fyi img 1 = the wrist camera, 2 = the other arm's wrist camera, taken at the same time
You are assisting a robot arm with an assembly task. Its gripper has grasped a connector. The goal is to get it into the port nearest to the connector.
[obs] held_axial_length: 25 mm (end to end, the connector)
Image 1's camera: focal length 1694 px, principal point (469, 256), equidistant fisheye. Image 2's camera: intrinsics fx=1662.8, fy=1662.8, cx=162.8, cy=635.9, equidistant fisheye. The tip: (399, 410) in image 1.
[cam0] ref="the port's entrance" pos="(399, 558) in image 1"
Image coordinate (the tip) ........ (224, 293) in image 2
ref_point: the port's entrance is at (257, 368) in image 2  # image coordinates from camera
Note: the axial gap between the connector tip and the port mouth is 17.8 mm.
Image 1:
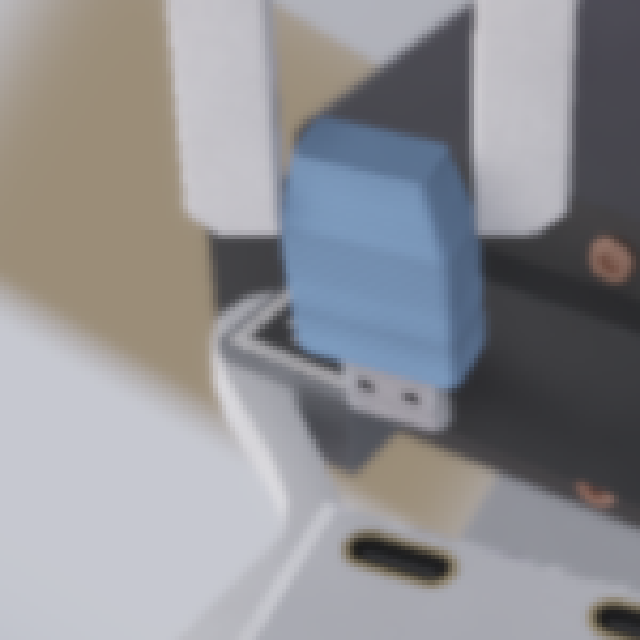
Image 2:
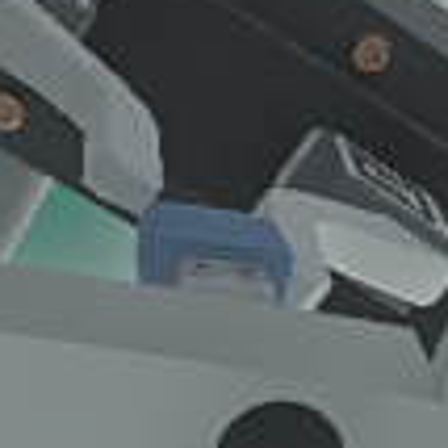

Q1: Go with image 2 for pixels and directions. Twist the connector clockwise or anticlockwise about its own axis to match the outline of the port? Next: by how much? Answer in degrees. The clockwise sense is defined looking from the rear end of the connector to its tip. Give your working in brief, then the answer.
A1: Across its tip, its midline runs from (175, 286) to (273, 300)
Matched to the port, that would run from (175, 285) to (273, 301)
So it's rolled about 1° clockwise
Final answer: 1° anticlockwise

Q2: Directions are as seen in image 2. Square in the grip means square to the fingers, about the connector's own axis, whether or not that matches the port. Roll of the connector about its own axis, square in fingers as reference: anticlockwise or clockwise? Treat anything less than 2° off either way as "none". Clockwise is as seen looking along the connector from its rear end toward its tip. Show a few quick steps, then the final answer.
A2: Across its tip, its midline runs from (175, 286) to (273, 300)
Square in the fingers, that would run from (182, 267) to (266, 318)
So it's rolled about 24° clockwise
Final answer: Clockwise

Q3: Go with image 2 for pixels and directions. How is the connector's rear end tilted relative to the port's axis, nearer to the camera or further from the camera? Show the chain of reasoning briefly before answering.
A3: Tip at (224, 293)
20 mm back along its center line: (206, 240)
If it were straight, that would be at (209, 223)
The difference has a component of 15.7 px further from the camera
At about 10.19 px/mm, that's 15.7 / 10.19 = 1.5 mm
Its rear end leans asin(1.5 / 20) = 4° that way, so its tip points nearer to the camera
Final answer: Further

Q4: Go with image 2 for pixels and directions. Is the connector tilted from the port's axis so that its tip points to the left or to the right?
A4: Right

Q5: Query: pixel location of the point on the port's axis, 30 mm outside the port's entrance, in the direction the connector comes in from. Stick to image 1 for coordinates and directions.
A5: (381, 275)

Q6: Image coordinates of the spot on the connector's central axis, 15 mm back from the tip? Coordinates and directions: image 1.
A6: (382, 264)

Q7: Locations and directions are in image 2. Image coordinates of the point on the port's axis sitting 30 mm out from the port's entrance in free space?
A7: (228, 244)

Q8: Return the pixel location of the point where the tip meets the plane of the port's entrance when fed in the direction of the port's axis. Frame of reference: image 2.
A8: (241, 373)

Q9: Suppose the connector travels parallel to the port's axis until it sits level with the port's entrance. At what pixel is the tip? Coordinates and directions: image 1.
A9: (408, 566)
